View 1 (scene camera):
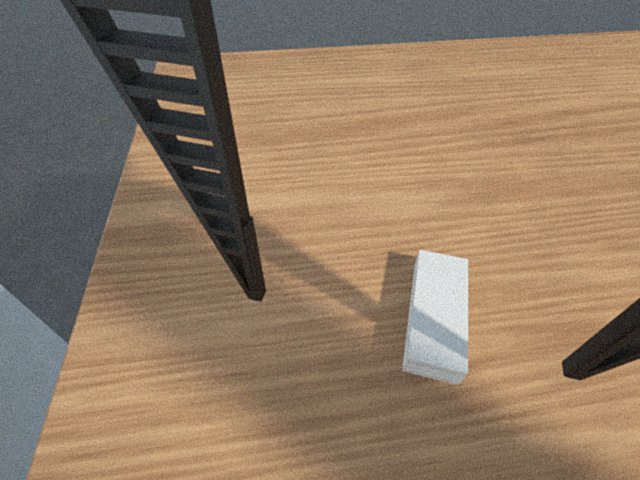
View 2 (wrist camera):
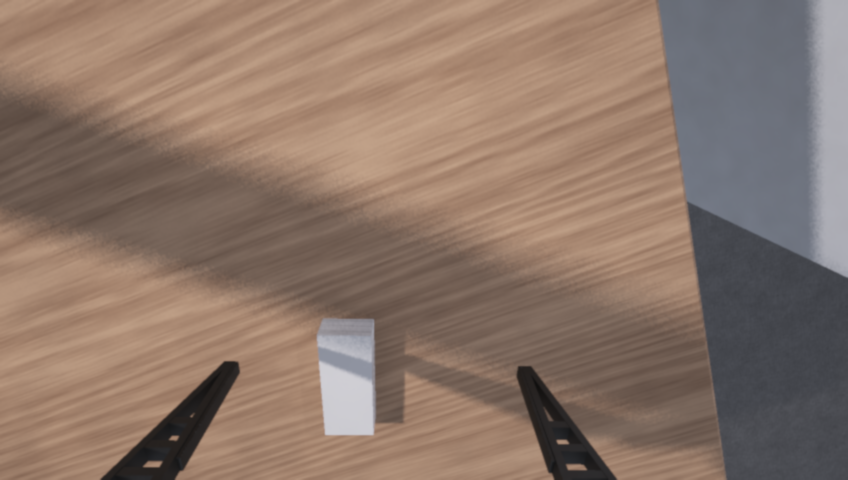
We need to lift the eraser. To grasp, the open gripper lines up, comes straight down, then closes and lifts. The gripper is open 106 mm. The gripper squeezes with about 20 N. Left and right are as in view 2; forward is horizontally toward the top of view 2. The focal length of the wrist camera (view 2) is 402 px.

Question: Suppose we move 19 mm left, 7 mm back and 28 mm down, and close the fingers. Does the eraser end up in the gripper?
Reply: Yes.
